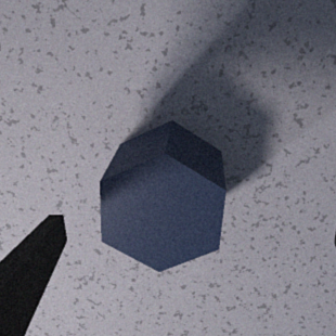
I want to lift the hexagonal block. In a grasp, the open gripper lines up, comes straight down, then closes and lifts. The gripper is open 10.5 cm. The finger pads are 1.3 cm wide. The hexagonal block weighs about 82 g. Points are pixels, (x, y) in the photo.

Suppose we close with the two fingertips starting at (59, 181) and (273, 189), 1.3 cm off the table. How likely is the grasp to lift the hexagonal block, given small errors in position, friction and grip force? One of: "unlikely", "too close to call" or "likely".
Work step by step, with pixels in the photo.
Way in: clear.
The fingers overlap it by 2.6 cm from their tips.
Width at the pads: 5.2 cm
Once gripped, the pads press on it head-on.
Weight: about 82 g
Center of mass: (166, 192), 0.1 cm horizontally from the middle of where it's gripped
The pads can hold that.
Answer: likely
